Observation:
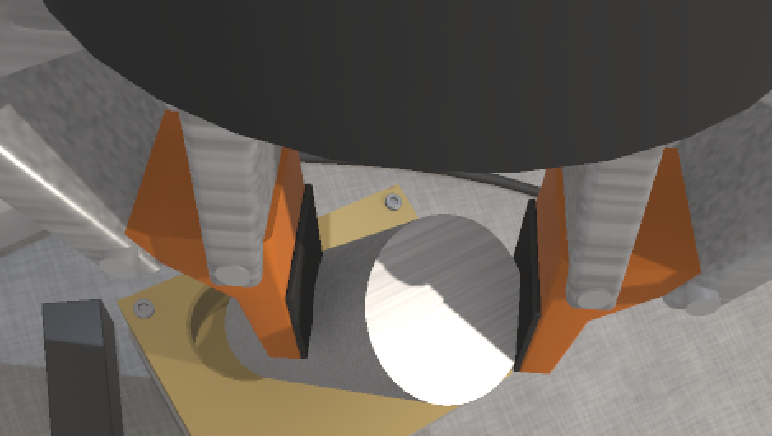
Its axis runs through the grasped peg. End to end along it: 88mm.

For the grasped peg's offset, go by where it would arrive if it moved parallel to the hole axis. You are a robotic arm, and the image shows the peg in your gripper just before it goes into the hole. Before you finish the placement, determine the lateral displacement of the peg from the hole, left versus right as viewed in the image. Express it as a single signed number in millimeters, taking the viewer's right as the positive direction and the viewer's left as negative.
+9 mm
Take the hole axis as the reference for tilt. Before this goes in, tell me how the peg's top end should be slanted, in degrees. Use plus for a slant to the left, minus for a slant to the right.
+16.0°
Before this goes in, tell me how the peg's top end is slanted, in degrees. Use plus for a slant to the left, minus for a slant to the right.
-16.0°
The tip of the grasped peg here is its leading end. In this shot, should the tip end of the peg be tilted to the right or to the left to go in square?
It should be tilted to the right.
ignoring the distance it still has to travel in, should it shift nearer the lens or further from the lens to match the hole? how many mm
further from the lens, 3 mm
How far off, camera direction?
3 mm too close to the camera.
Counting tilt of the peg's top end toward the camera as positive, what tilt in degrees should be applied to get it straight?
-14.0°
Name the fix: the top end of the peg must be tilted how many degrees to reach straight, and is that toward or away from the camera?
14.0 degrees away from the camera
